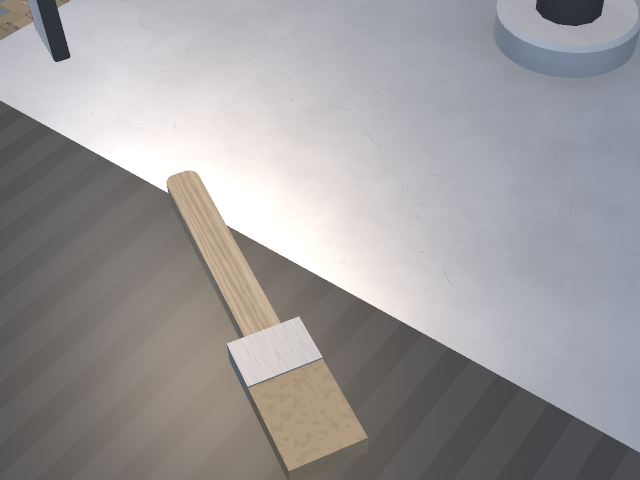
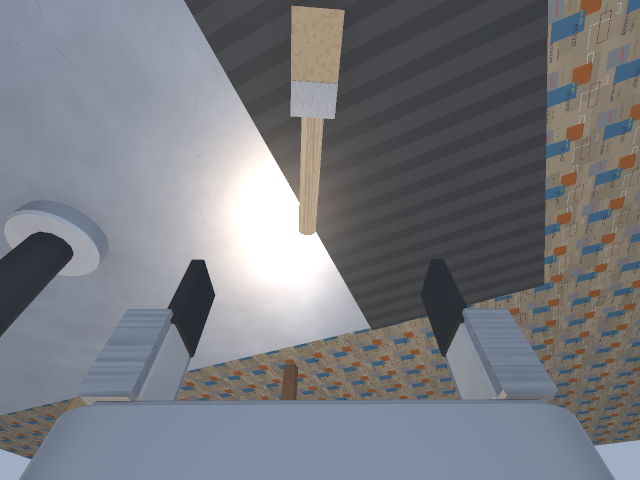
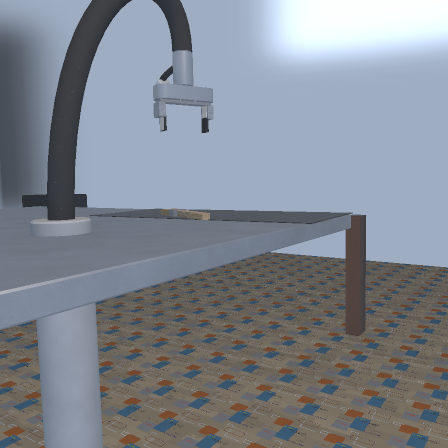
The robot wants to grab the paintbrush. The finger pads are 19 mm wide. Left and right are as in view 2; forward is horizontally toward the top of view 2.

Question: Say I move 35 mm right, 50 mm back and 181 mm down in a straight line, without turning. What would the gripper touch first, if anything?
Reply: The paintbrush
